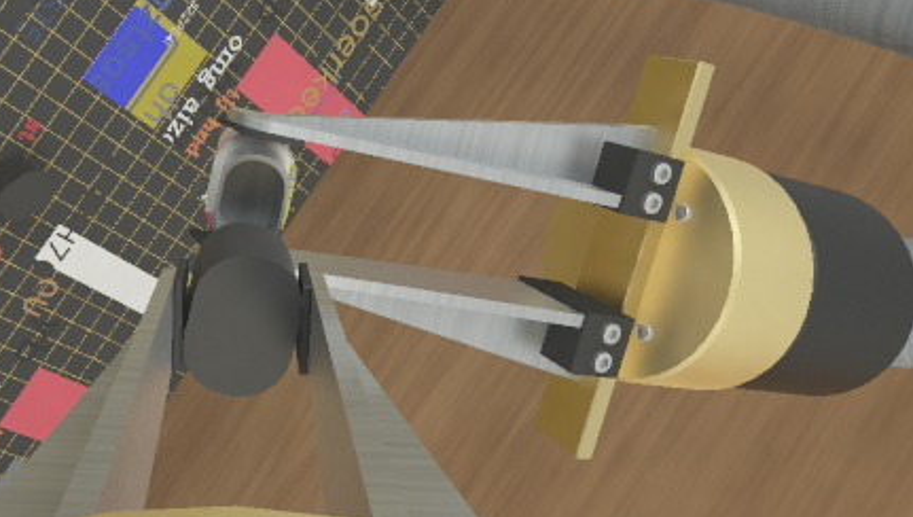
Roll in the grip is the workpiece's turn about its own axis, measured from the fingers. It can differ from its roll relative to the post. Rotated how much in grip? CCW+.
-11°
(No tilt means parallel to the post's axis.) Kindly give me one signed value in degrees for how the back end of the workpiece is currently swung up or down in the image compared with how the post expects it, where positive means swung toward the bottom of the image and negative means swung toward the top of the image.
+2°
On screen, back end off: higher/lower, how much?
Lower, 2°
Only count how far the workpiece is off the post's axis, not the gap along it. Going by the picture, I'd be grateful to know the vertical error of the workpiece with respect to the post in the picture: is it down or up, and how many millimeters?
Down, 16.5 mm
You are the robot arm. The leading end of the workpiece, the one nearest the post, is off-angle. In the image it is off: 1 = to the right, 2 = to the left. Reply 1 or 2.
2
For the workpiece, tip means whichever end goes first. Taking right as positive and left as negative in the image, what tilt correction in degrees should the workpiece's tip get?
2°
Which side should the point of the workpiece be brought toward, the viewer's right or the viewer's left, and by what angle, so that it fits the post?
The viewer's right, 2°
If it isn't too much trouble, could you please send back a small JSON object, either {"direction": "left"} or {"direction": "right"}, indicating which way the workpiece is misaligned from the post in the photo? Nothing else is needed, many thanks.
{"direction": "left"}
